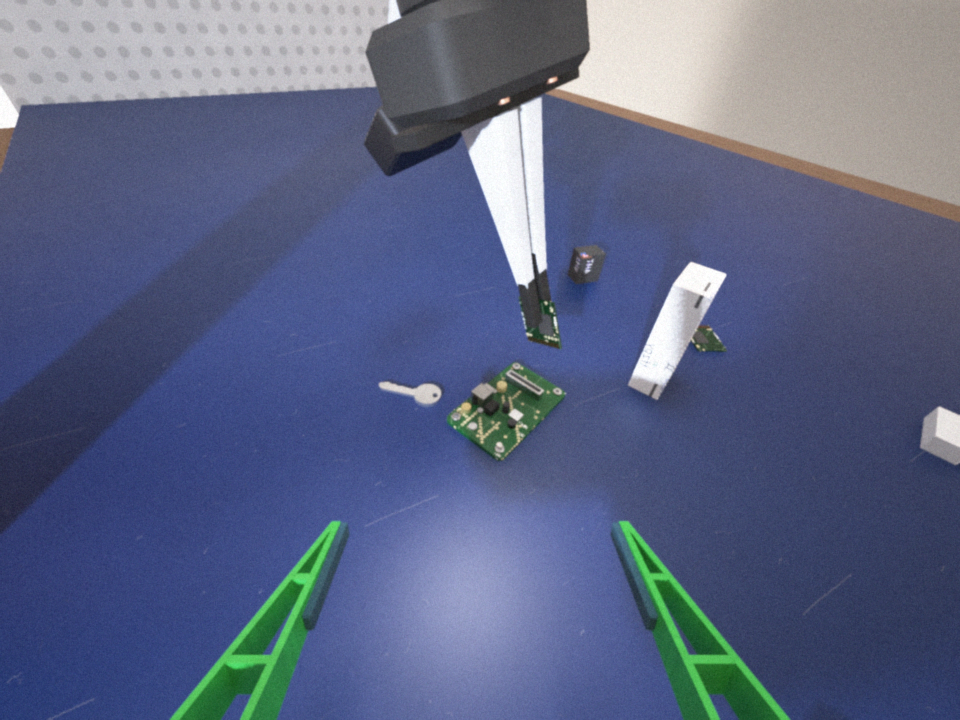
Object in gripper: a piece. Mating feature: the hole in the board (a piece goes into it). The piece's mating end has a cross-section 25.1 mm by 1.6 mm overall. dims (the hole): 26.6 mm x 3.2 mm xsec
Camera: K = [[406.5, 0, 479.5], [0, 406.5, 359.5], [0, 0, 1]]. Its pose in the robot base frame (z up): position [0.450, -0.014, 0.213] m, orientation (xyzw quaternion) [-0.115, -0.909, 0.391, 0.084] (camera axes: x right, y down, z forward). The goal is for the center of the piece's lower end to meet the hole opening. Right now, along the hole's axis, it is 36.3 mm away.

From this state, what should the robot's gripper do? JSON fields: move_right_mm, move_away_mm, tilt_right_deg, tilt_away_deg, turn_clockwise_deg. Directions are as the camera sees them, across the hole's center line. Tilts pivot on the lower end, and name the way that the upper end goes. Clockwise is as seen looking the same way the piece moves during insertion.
{"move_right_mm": -7.8, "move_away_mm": 0.1, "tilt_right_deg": 19, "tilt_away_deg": -1, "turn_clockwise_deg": 0}
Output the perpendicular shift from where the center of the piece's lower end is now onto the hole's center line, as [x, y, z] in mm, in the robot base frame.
[6.7, -4.0, 0.0]
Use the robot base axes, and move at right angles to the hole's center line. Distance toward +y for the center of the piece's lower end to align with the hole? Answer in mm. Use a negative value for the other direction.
-4.0
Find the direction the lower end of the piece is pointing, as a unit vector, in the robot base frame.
[-0.27, 0.18, -0.95]
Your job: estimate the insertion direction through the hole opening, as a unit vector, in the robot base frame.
[0.00, 0.00, -1.00]
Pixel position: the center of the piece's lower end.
[544, 344]
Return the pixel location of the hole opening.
[524, 381]
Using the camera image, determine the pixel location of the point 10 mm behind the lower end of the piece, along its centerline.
[542, 331]
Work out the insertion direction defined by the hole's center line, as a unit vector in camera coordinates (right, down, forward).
[-0.06, 0.73, 0.68]
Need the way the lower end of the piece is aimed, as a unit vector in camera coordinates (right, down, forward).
[0.25, 0.77, 0.58]
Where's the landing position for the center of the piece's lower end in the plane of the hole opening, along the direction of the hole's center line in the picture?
[535, 384]
